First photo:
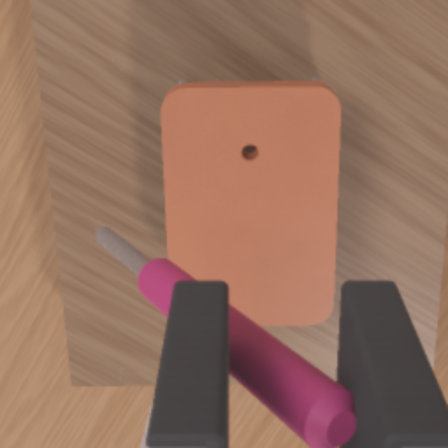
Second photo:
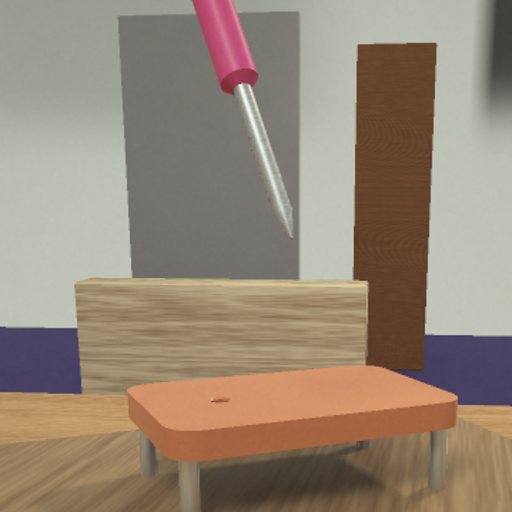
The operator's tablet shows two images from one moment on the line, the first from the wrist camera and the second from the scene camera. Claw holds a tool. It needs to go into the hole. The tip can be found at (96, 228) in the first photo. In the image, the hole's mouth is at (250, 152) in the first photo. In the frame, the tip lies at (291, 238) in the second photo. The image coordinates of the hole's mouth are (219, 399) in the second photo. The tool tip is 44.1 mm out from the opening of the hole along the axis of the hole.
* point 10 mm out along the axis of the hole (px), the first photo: (250, 163)
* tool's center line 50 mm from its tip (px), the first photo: (180, 297)
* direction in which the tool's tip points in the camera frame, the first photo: [-0.50, -0.16, 0.85]
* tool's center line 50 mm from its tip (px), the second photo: (225, 39)
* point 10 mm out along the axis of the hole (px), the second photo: (218, 363)
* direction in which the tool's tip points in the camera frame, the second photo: [0.30, 0.94, -0.17]
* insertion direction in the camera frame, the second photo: [0.00, 0.96, 0.26]
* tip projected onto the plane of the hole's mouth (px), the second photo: (292, 435)
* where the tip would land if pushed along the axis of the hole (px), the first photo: (123, 167)
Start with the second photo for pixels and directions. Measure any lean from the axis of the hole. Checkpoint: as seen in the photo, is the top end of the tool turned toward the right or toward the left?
left
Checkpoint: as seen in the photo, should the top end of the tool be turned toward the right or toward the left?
right
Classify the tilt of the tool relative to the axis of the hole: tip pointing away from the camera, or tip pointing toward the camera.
toward
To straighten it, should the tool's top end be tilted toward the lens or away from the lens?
Toward the lens, 26 degrees.
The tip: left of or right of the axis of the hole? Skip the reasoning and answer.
right
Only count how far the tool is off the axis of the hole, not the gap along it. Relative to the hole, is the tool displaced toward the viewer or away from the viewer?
Toward the viewer
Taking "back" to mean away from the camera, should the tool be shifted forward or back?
back
